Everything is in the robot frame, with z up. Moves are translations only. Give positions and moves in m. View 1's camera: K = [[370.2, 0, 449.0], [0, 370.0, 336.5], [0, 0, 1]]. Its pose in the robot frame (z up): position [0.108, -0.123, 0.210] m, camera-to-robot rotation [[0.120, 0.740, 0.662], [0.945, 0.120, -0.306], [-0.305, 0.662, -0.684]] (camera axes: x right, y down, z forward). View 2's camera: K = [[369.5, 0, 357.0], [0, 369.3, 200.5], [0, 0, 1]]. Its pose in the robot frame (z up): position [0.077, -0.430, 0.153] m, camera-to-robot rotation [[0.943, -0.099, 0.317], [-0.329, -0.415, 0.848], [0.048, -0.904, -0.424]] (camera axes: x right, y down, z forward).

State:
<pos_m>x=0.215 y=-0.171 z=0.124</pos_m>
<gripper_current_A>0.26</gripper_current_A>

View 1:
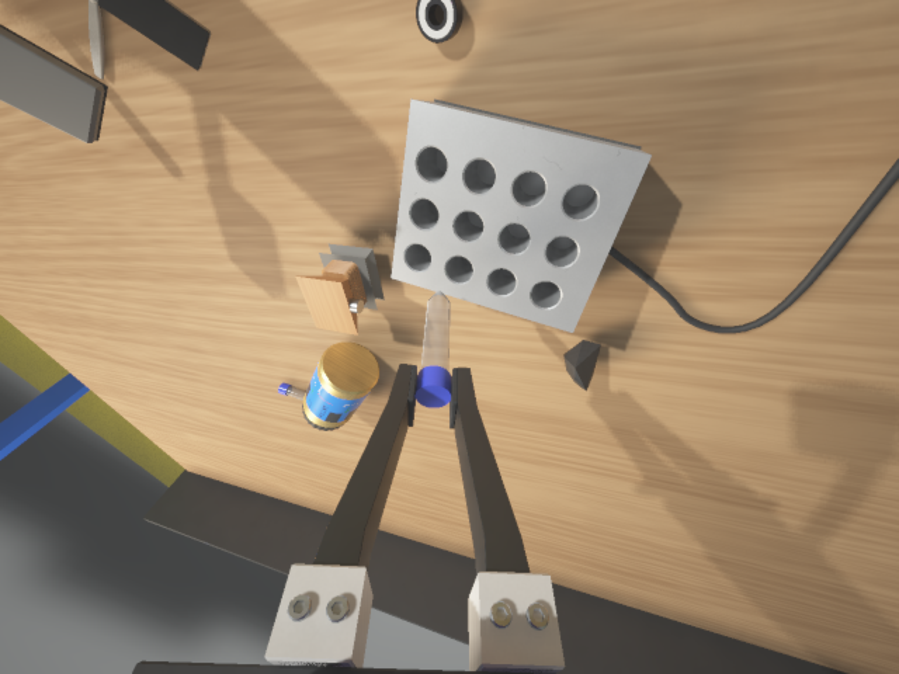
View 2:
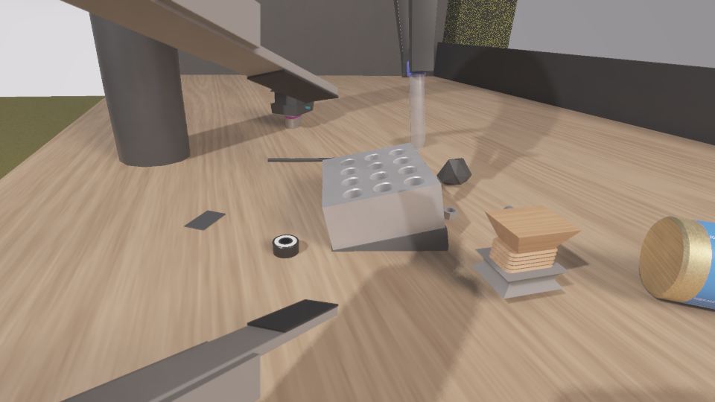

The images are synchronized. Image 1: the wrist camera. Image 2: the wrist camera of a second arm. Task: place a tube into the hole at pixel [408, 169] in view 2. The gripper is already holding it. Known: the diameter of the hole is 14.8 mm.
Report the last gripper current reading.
0.26 A
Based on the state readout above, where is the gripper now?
x=0.215 y=-0.171 z=0.124
